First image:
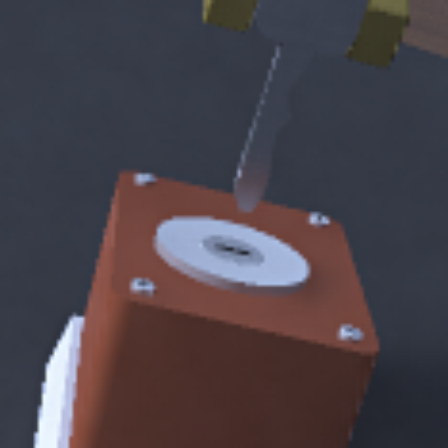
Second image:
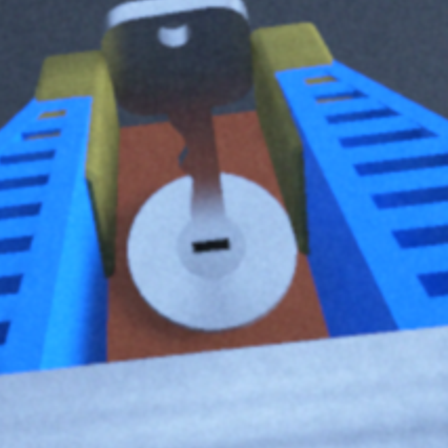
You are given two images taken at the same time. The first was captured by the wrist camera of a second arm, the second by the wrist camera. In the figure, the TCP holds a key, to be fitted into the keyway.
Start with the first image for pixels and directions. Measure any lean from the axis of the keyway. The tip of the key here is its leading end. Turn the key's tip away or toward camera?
toward
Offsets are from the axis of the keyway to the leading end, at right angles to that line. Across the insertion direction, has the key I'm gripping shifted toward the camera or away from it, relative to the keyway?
It has shifted away from the camera.
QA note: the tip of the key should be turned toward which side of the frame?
Right
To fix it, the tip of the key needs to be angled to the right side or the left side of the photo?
It needs to be angled to the right side.
